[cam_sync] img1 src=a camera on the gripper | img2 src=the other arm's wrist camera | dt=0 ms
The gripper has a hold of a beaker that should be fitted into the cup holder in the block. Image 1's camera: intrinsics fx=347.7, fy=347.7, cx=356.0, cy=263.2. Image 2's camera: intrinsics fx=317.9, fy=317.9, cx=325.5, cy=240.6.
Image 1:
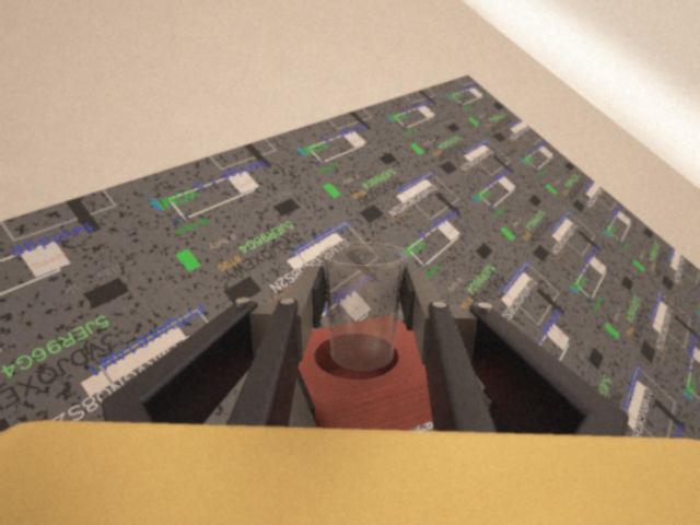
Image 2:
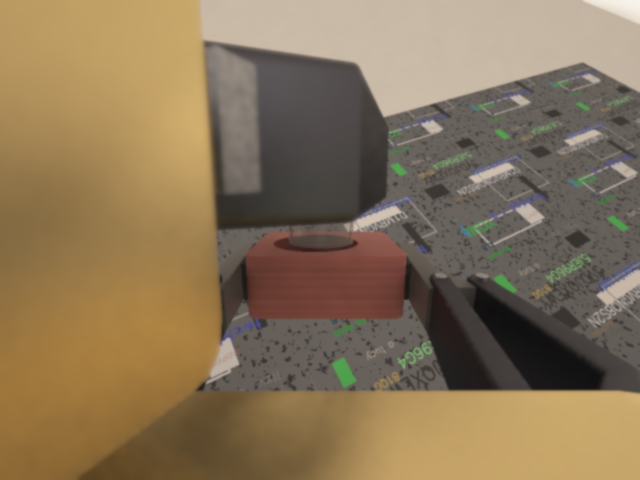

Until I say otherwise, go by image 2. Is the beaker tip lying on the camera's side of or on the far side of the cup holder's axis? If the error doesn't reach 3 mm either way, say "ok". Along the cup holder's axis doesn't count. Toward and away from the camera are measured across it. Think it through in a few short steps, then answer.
Image 2: tip at (320, 241), cup holder at (315, 242)
Image 1: tip at (362, 352), cup holder at (356, 353)
Let g be the gap along the axis, d the offset away from image 2's camera, and s the offset to the right in image 2
s ≈ 2.6 mm
In image 2 it looks 0.4 mm out along the axis: 0.98 g + 0.2 d = 0.4
In image 1 it looks 2.9 mm across the axis (right is positive): -0.44 d + 0.9 s = 2.9
Solving: g = 0.7 mm, d = -1.3 mm
Answer: ok
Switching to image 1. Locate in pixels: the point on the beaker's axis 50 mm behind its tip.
(363, 258)
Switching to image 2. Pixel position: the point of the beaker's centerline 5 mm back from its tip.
(320, 231)
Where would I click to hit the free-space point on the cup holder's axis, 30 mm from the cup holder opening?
(315, 182)
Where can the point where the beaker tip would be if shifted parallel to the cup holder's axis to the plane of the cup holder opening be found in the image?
(320, 242)
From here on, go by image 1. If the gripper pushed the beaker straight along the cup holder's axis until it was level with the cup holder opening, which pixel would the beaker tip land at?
(362, 354)
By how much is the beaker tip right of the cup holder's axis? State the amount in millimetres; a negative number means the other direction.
+2.9
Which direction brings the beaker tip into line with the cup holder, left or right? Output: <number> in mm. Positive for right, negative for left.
-2.9
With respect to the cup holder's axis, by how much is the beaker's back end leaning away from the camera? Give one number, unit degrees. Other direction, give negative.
0
